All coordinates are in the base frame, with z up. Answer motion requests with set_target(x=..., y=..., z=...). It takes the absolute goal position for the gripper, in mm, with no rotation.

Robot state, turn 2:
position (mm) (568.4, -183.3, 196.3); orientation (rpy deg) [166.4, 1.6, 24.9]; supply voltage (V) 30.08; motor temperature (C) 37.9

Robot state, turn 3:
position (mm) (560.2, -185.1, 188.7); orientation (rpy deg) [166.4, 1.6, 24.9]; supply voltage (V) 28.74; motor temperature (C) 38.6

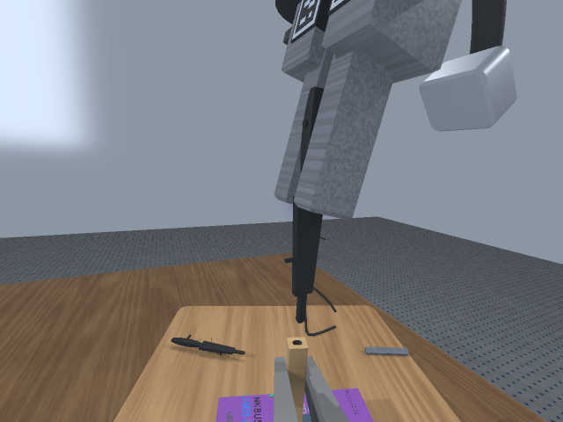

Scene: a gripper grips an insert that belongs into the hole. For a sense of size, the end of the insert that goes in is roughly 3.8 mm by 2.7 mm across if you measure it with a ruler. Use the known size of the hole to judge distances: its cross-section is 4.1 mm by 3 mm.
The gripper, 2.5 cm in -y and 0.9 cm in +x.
set_target(x=569.2, y=-210.1, z=188.7)

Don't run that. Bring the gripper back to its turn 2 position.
set_target(x=568.4, y=-183.3, z=196.3)
